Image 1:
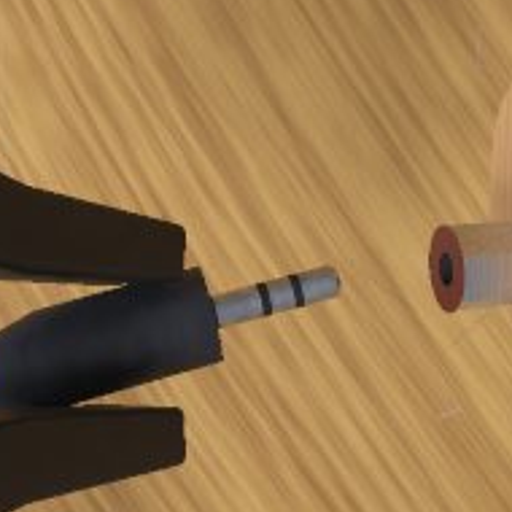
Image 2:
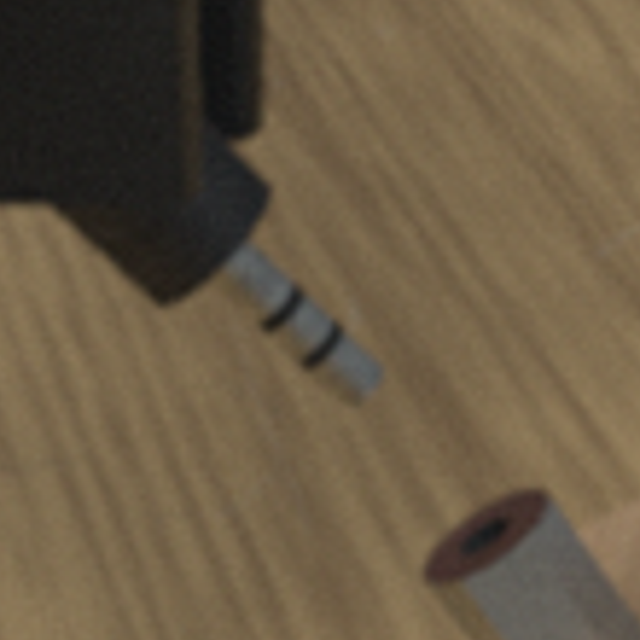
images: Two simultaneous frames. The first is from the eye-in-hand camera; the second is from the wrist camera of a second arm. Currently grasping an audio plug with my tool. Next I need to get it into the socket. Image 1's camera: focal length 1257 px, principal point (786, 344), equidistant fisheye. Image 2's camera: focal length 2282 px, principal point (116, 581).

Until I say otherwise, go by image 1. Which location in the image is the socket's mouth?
(446, 269)

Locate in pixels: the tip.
(337, 279)

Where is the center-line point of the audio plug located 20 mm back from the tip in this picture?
(154, 329)

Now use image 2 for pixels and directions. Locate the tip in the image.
(368, 391)

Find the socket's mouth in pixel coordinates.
(485, 536)

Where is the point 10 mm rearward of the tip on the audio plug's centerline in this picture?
(258, 287)

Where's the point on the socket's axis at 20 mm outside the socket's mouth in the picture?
(305, 291)

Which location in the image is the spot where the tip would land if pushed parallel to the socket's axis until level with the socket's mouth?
(477, 540)

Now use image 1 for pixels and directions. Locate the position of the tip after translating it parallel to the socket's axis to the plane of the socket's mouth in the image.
(444, 269)

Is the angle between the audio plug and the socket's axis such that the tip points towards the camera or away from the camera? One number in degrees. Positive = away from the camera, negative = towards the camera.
-7.3

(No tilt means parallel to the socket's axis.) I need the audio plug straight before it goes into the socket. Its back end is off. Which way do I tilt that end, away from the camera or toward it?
Toward the camera.

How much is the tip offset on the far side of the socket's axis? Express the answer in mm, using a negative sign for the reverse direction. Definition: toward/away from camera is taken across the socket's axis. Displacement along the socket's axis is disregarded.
0.5
